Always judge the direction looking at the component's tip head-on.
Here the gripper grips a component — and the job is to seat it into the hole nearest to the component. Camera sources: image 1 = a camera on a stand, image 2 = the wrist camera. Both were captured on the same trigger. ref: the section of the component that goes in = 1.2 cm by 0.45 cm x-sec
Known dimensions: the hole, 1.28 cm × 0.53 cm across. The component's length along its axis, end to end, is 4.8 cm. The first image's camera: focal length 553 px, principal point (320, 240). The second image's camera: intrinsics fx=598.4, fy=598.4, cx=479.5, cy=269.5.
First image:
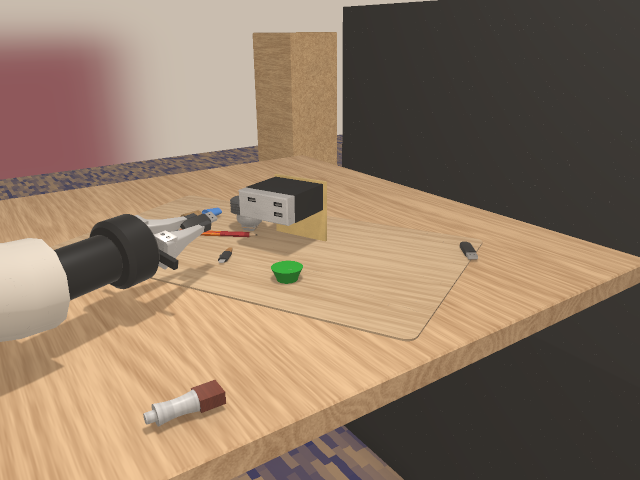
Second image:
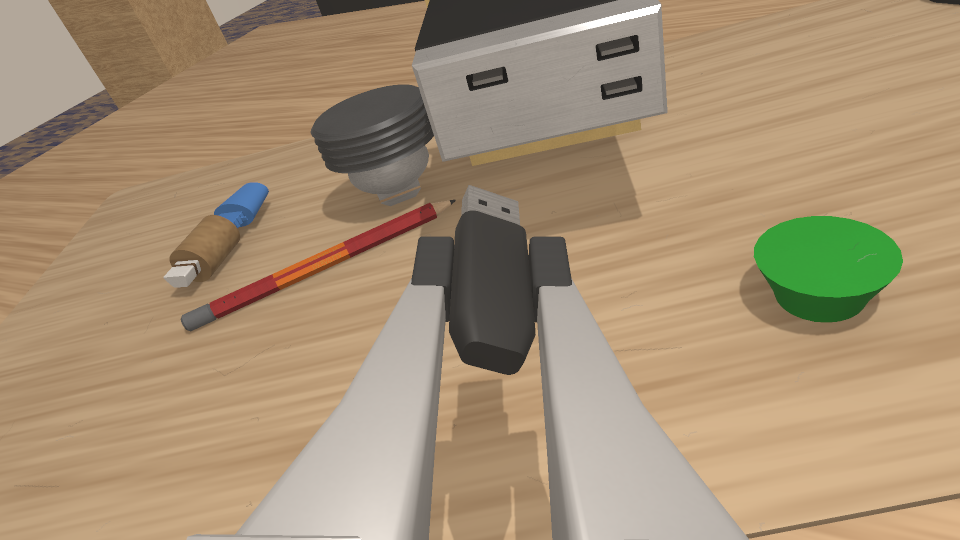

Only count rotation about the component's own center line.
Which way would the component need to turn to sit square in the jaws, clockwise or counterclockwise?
Clockwise

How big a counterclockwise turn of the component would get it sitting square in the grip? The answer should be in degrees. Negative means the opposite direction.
-21.6
